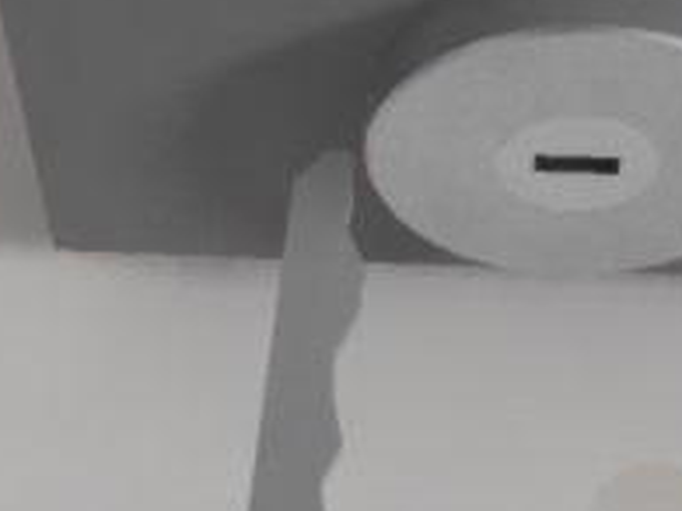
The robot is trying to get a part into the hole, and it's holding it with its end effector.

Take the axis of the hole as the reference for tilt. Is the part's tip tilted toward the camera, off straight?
Yes.

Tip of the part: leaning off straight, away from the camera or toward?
Toward

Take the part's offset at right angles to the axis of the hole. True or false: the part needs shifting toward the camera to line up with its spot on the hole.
False

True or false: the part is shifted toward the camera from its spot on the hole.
True

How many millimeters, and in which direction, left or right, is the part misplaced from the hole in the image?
17 mm, left

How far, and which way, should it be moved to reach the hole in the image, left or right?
17 mm right

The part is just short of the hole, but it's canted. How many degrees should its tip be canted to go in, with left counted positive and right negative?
+3.2°

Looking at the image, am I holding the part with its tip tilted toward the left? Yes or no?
No

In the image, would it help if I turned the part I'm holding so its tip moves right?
No
